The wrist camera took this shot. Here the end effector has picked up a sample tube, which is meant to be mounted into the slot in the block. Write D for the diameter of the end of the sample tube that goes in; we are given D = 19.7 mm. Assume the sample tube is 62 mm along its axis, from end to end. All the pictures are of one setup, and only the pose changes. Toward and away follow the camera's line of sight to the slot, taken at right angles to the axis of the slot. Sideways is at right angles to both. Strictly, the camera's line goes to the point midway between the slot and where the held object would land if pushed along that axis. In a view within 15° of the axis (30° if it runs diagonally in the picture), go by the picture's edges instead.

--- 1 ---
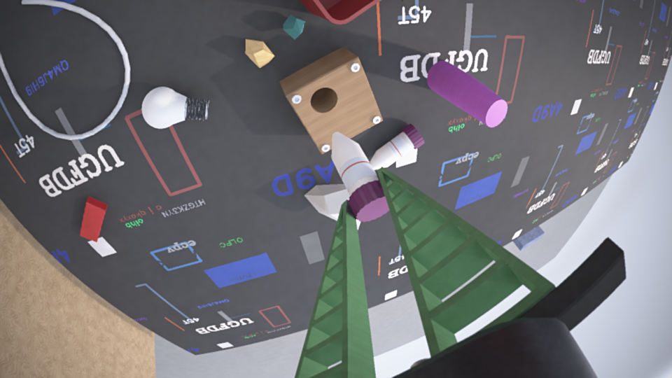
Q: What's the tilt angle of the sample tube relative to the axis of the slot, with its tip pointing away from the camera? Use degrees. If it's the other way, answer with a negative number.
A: -13.2
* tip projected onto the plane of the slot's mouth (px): (324, 117)
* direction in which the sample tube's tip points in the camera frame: [-0.37, -0.77, 0.52]

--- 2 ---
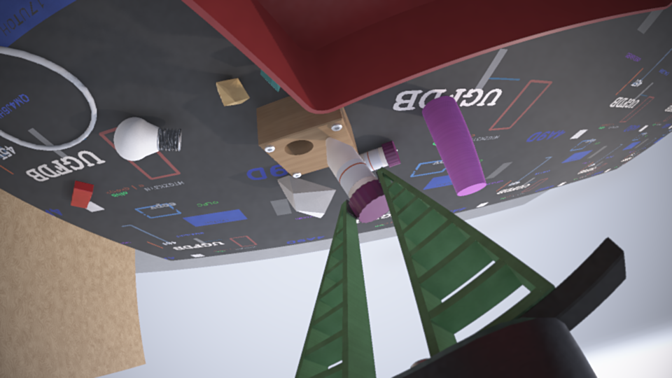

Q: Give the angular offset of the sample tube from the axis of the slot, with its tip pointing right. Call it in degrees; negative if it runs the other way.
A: -16.6

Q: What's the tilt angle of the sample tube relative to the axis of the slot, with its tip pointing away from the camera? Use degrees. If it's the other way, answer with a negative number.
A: 14.4
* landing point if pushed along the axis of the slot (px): (328, 138)
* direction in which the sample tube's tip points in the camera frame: [-0.45, -0.71, 0.54]

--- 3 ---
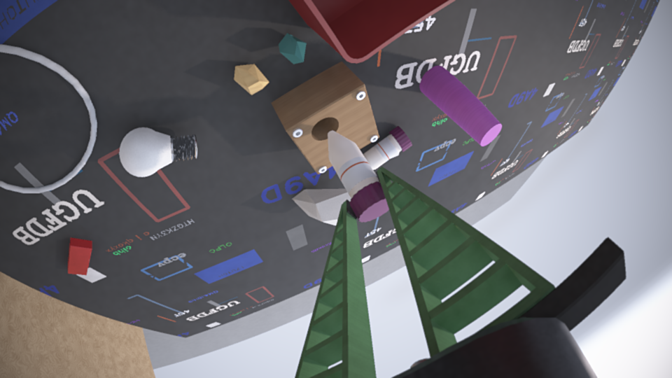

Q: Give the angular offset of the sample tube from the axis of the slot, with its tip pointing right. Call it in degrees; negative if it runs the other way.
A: 1.9

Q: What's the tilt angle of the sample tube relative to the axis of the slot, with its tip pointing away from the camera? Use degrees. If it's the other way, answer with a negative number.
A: -3.0
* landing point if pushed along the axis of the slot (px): (327, 128)
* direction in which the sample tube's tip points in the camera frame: [-0.43, -0.78, 0.45]

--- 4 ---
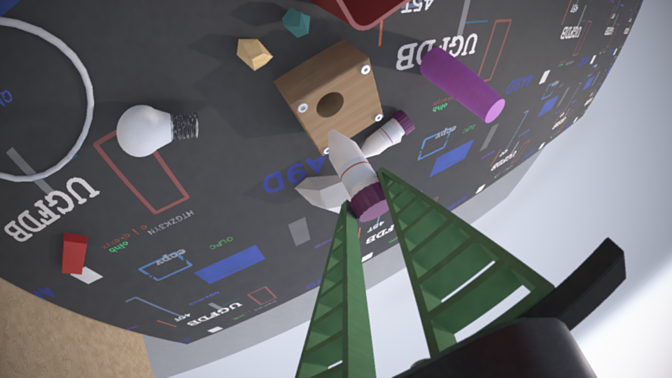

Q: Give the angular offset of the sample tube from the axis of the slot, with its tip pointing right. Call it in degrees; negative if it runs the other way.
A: 5.4

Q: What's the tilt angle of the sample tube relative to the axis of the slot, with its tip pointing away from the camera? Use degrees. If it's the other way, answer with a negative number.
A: -4.3
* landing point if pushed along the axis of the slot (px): (323, 122)
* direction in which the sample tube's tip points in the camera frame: [-0.43, -0.79, 0.43]

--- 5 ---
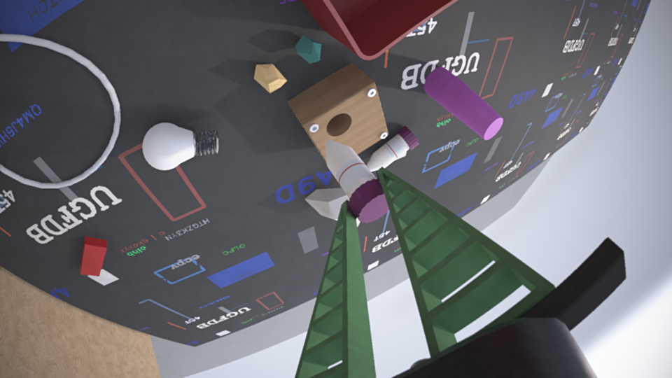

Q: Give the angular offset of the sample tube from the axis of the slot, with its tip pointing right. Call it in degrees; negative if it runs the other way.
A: -1.2

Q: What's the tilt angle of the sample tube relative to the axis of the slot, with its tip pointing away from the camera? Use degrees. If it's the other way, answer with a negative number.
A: 2.1
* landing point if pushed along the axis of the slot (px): (321, 133)
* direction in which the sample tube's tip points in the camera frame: [-0.46, -0.68, 0.57]

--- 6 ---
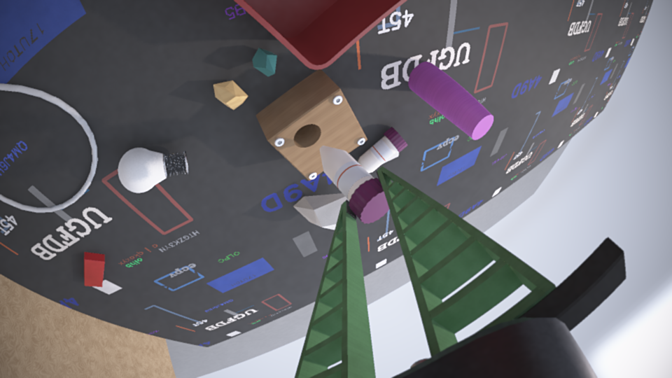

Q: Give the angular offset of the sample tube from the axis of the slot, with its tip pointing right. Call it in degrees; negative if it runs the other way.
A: -7.2

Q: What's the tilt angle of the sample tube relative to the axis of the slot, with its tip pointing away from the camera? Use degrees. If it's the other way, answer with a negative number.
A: 3.2
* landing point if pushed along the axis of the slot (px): (316, 139)
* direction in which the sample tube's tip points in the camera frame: [-0.53, -0.61, 0.60]

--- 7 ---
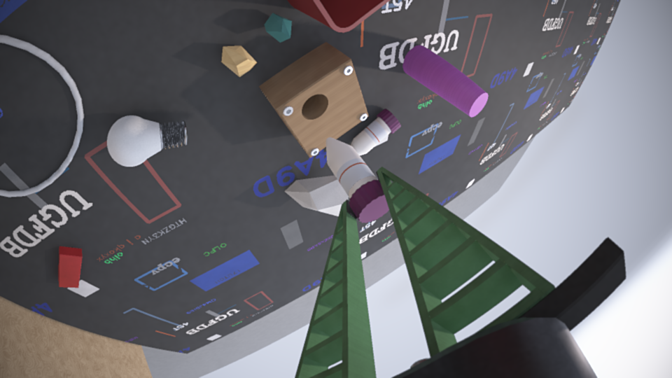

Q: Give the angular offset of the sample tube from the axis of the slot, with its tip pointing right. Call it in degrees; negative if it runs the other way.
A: 3.8

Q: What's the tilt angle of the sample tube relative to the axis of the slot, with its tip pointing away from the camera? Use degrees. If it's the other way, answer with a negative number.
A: 3.8
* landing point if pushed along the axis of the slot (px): (317, 126)
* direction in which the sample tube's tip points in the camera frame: [-0.45, -0.71, 0.54]

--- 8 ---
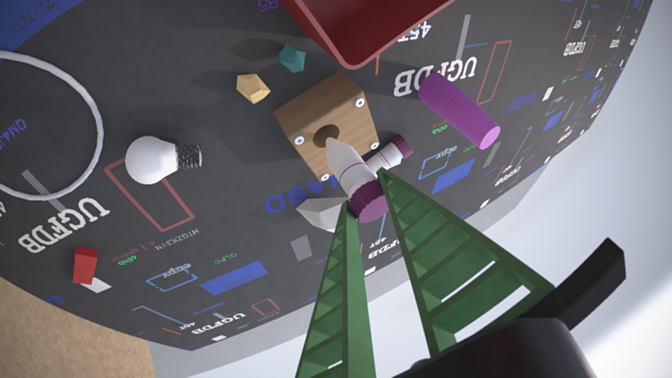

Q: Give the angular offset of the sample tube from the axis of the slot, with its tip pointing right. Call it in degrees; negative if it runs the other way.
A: 0.0

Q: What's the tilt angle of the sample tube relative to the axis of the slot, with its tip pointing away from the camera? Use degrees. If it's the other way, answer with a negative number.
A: 0.0
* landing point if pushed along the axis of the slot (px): (326, 136)
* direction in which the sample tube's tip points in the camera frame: [-0.45, -0.71, 0.54]
